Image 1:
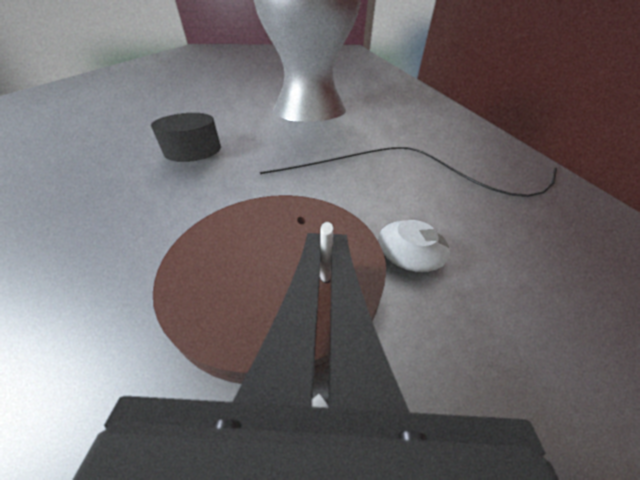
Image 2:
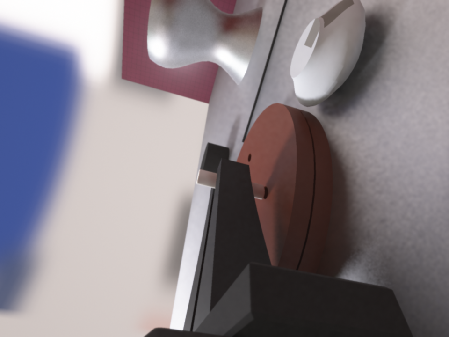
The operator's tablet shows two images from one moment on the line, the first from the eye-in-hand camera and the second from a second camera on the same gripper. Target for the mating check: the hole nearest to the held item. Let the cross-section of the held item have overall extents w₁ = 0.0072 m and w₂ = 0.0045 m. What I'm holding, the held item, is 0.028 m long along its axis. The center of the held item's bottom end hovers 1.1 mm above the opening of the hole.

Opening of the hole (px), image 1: x=325, y=276
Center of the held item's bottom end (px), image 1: x=325, y=275
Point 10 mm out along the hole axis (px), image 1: x=326, y=262
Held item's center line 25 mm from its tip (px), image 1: x=327, y=233
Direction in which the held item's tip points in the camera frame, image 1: [-0.01, 0.74, 0.68]
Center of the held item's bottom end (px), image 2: x=262, y=192
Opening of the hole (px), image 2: x=265, y=192
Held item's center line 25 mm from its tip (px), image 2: x=204, y=178
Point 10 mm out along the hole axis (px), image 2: x=242, y=187
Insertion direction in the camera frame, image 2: [0.96, 0.24, 0.16]
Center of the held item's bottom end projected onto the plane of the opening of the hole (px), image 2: x=265, y=192
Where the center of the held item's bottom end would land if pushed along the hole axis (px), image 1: x=325, y=277
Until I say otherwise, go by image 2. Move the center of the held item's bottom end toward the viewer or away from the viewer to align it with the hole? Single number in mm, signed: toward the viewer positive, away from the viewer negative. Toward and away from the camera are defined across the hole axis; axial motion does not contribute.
0
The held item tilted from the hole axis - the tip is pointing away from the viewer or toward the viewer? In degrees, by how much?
0°
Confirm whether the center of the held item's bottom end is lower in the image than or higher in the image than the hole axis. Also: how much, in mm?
0 mm
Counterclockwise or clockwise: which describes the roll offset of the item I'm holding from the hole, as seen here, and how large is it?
Clockwise, 21°.
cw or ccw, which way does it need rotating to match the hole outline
ccw
